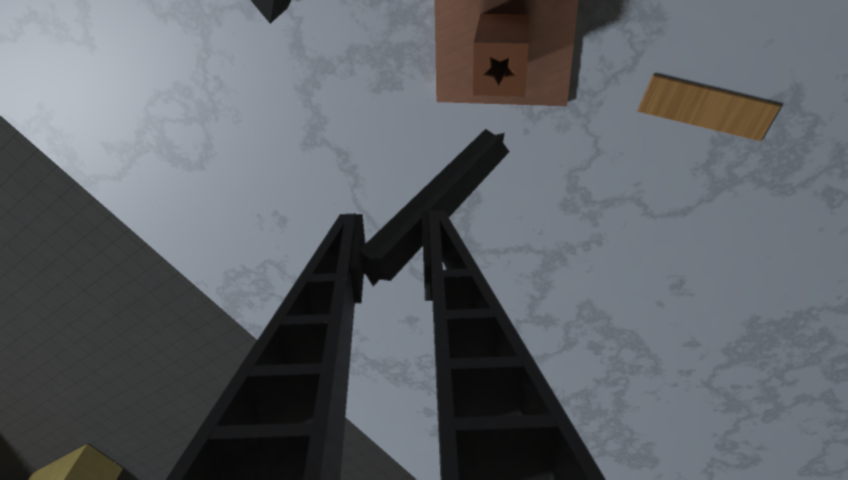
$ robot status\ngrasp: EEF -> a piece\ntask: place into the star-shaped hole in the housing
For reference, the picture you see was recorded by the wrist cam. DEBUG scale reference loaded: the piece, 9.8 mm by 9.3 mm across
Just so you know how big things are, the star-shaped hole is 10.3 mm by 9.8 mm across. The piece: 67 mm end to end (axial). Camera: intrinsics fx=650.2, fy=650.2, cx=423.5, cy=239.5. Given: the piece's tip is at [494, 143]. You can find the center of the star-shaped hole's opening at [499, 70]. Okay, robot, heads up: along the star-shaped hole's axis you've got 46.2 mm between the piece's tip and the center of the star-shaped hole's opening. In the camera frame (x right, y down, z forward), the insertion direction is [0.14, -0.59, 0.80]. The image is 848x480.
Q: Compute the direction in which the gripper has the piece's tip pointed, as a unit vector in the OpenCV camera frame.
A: [0.48, -0.52, 0.71]

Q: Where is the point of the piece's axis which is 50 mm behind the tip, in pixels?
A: [409, 229]

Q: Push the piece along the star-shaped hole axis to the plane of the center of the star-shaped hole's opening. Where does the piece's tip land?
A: [501, 81]

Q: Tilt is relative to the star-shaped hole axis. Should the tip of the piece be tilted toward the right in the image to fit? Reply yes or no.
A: no

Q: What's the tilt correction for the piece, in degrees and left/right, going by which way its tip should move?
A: 21° left

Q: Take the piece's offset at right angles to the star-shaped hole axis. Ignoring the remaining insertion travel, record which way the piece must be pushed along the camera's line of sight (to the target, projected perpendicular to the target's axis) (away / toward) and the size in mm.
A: Toward, 4.1 mm

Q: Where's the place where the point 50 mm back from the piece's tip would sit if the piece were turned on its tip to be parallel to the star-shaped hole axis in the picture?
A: [483, 244]
